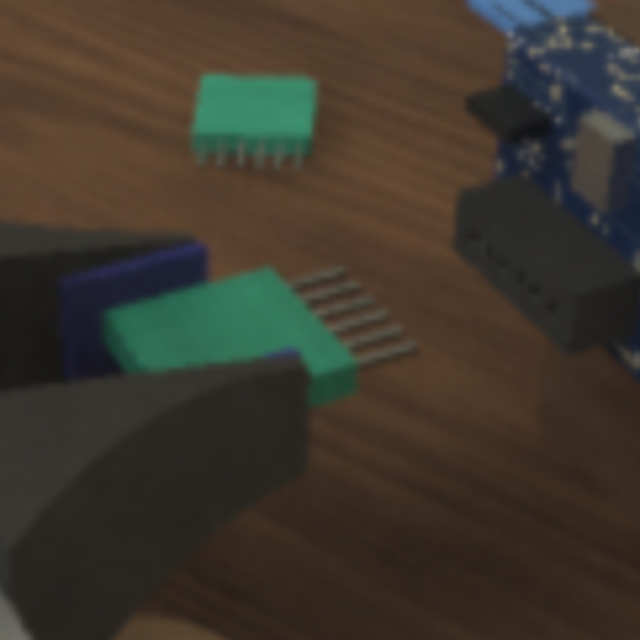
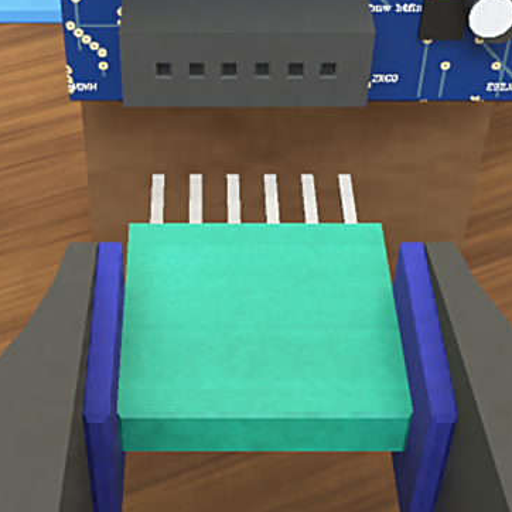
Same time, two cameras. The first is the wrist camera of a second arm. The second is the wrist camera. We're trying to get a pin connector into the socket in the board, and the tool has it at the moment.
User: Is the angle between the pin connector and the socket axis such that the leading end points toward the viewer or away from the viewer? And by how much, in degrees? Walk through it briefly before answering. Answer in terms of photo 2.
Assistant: If it were straight, the pin connector would be seen about 37° from end-on
It's seen about 37° from end-on
Its tail end leans 37 - 37 = 0°
=> 0 degrees
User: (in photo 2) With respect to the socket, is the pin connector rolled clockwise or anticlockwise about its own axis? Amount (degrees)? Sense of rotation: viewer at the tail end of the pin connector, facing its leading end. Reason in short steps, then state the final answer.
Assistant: Across its leading end, its midline runs from (153, 179) to (349, 179)
Matched to the socket, that would run from (153, 179) to (349, 179)
So it's rolled about 0°
=> 0 degrees
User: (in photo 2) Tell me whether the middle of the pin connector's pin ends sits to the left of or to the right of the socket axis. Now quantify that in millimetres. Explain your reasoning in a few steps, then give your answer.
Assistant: Leading end at (251, 179), socket at (245, 70)
Gap along the axis ≈ 18.9 mm
Pushed straight in, it lands at (245, 70)
Its miss has a component of 0.0 px to the left
Scale that way ≈ 9.46 px/mm
Offset = 0.0 / 9.46 = 0.0 mm
=> 0.0 mm
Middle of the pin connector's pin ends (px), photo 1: (379, 309)
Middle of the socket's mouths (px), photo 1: (511, 271)
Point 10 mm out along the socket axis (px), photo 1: (442, 290)
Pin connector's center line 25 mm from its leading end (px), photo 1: (192, 362)
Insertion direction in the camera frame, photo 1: [0.90, -0.26, 0.36]
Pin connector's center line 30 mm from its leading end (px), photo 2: (263, 418)
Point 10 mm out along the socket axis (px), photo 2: (248, 125)
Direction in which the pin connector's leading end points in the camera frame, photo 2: [0.00, -0.74, 0.68]
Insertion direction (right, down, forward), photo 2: [0.00, -0.74, 0.68]
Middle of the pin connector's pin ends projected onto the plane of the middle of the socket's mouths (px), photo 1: (511, 271)
